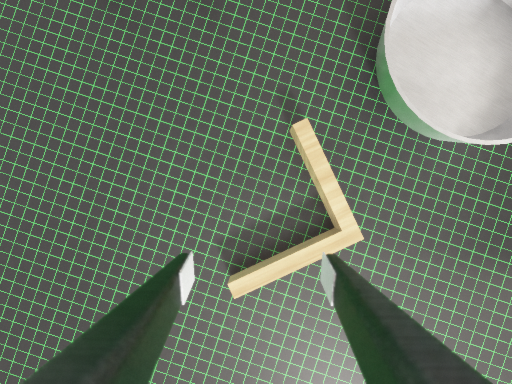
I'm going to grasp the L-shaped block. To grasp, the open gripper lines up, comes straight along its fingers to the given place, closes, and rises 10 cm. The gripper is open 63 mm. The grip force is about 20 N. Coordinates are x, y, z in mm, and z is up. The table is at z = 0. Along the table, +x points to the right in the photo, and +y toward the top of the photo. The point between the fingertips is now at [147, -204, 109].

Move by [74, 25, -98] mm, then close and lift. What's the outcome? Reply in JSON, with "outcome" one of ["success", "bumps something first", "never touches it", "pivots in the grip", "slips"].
{"outcome": "success"}

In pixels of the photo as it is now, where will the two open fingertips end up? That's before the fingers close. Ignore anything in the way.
[304, 206] and [374, 206]

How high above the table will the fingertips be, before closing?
11 mm

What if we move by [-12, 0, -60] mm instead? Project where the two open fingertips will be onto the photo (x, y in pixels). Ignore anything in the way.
[198, 241] and [283, 242]

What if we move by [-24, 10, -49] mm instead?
[177, 230] and [267, 230]

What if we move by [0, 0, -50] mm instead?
[212, 244] and [302, 244]

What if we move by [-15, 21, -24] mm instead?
[178, 217] and [284, 218]

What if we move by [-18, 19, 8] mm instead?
[149, 230] and [286, 230]

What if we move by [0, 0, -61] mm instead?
[215, 241] and [299, 242]

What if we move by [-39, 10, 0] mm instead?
[115, 246] and [242, 246]
